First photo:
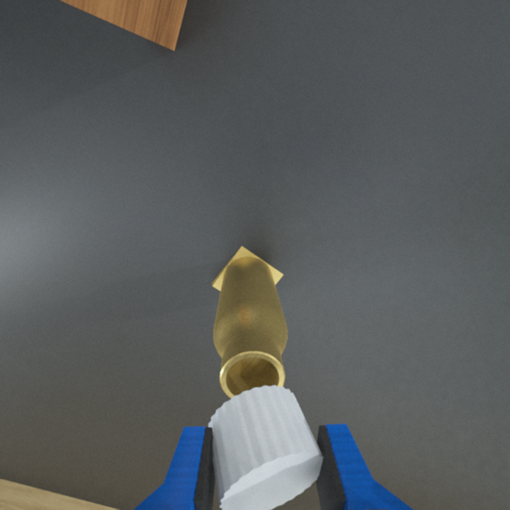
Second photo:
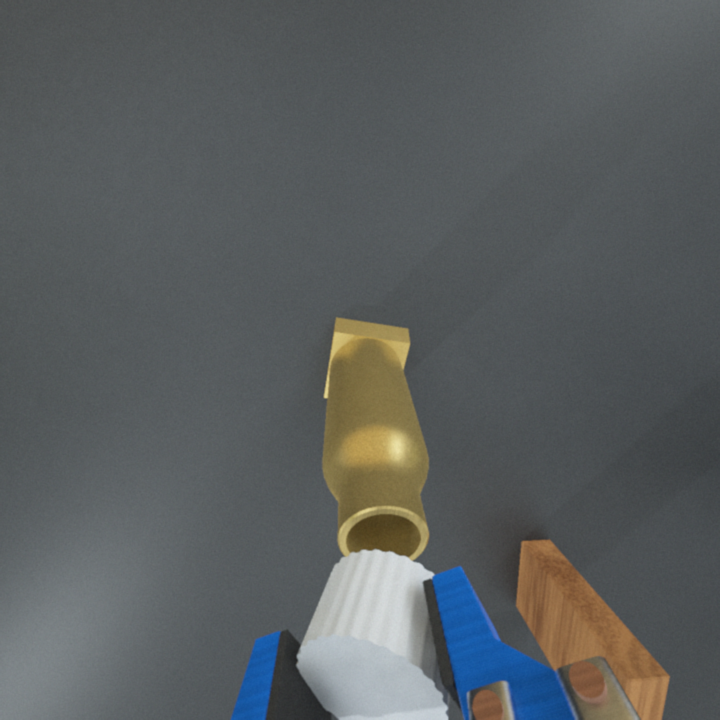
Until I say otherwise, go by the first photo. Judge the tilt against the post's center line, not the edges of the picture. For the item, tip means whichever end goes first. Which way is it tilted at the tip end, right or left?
left

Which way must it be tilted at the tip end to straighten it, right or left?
right

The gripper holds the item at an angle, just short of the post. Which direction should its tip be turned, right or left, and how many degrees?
Right, 15 degrees

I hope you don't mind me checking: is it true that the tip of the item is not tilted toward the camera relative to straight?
No

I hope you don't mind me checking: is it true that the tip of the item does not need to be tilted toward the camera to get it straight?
Yes
